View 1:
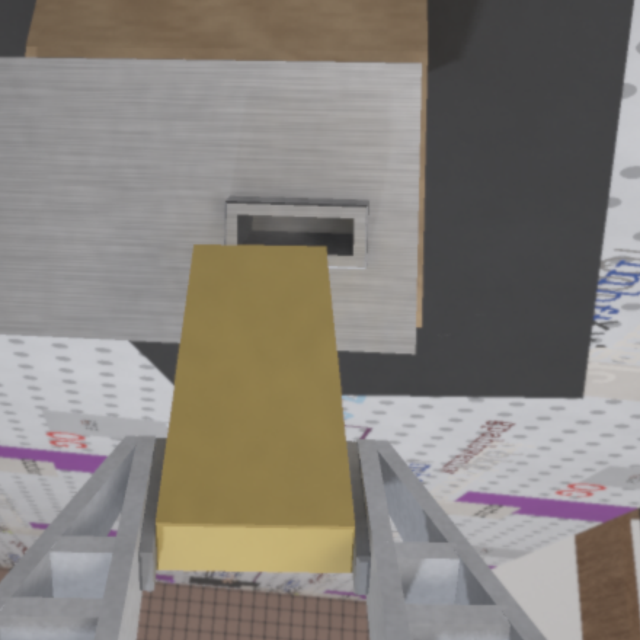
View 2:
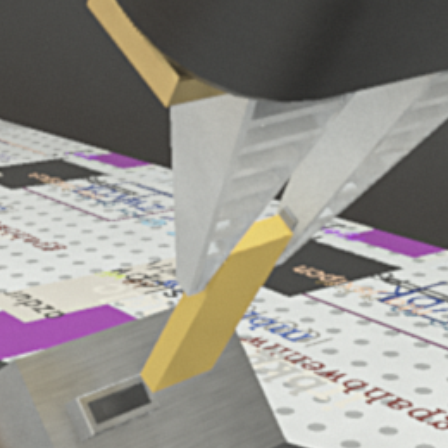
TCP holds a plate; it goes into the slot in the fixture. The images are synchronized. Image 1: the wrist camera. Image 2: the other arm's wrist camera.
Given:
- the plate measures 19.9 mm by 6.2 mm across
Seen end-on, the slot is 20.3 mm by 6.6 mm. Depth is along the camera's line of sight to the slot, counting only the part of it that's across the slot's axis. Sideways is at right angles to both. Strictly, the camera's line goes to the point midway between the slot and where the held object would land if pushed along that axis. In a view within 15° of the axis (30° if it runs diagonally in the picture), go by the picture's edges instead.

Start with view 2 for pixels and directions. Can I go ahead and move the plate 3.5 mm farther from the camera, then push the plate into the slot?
Not yet. That move goes the wrong way. Swing the plate's rear end 20 degrees down in the image and 4 degrees farther from the camera, pivoting on its leading end. Move the plate 3.5 mm closer to the camera. Then guide it straight in.
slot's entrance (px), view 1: (295, 235)
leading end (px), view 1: (259, 262)
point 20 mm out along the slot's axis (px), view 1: (284, 257)
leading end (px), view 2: (176, 372)
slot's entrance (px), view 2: (120, 402)
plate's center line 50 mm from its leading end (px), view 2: (245, 250)
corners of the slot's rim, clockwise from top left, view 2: (86, 402), (142, 381), (151, 402), (96, 425)
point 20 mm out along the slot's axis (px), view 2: (160, 380)
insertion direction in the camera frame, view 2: [-0.61, 0.31, 0.72]
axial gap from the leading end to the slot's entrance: 23.3 mm
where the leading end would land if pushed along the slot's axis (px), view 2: (129, 398)
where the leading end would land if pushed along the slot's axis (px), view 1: (275, 235)
